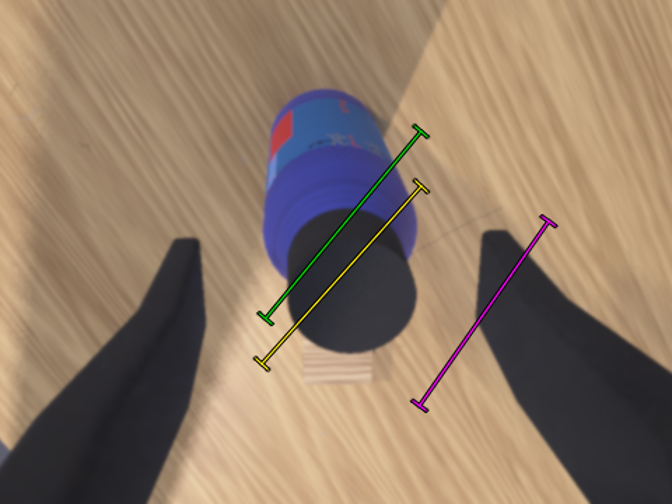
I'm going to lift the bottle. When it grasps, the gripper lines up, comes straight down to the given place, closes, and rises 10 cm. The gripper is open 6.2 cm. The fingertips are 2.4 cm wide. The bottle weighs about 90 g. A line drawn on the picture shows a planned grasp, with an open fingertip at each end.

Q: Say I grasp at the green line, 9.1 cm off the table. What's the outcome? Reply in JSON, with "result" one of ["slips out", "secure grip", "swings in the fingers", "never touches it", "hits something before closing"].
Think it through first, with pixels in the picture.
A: Open fingertips: (265, 318) and (420, 131)
Way in: clear.
The fingers overlap it by 2.3 cm from their tips.
Width at the pads: 3.0 cm
Once gripped, the pads press on it about 15° from head-on.
Weight: about 90 g
Center of mass: (332, 191), 0.4 cm horizontally from the middle of where it's gripped
The pads can hold that.
Answer: {"result": "secure grip"}
